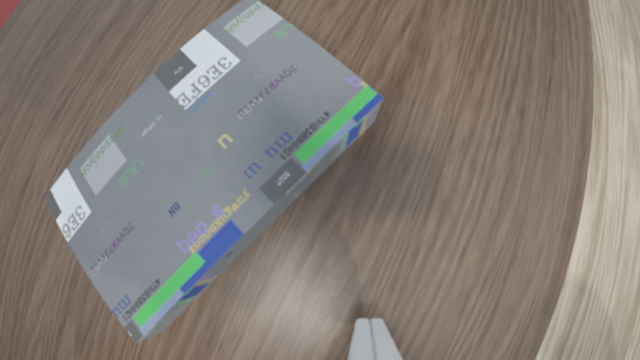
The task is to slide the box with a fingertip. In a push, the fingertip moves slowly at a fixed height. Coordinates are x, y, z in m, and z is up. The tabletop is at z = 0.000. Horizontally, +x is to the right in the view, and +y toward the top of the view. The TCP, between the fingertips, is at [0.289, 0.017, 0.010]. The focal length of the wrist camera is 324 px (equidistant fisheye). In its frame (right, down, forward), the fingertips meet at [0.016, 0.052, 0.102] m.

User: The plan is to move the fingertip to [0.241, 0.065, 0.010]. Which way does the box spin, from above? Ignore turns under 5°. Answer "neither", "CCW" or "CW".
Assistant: neither

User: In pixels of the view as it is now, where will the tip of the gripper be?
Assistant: [229, 194]

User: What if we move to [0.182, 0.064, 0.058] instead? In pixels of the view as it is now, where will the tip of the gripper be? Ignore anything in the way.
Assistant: [11, 168]

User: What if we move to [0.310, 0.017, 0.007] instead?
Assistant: [420, 325]

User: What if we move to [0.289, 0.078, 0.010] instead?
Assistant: [363, 159]

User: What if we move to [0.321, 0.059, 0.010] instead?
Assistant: [453, 208]
